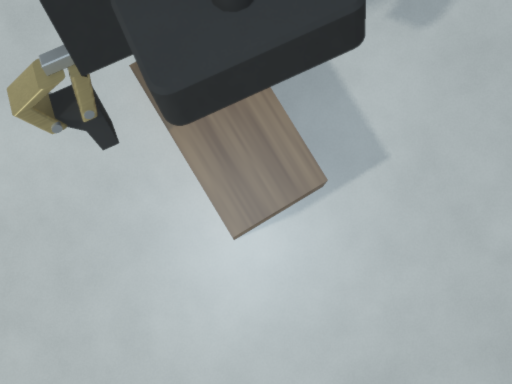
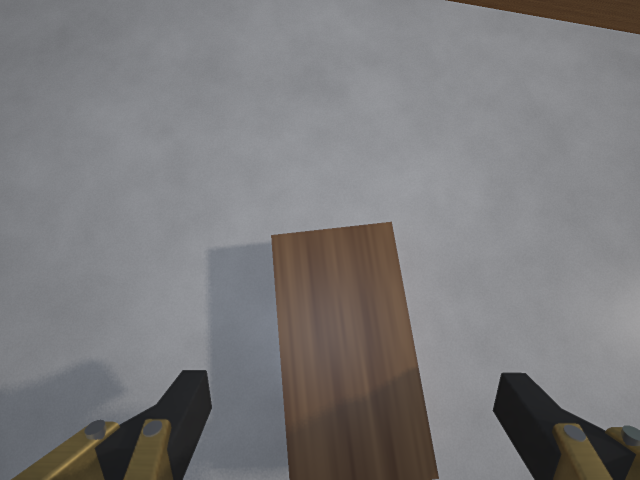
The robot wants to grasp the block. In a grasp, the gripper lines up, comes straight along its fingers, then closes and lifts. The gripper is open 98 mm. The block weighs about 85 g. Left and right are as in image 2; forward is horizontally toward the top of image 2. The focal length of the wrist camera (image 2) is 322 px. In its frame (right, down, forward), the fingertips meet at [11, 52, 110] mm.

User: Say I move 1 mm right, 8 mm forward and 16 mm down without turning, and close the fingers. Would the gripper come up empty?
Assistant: No
